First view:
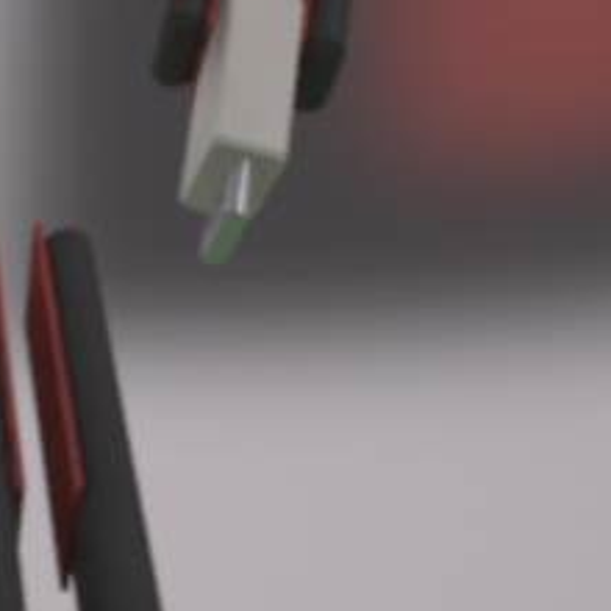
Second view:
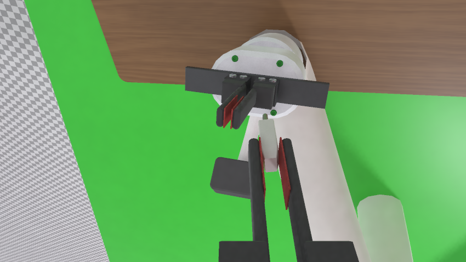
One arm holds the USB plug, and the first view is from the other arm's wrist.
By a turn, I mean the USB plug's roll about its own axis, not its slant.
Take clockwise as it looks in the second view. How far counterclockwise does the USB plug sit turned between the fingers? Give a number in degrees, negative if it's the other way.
+7
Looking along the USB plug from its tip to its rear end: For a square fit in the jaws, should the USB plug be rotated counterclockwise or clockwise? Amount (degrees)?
Counterclockwise, 7 degrees
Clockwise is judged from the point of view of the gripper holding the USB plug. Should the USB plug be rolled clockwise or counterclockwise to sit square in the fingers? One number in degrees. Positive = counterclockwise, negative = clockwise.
-7
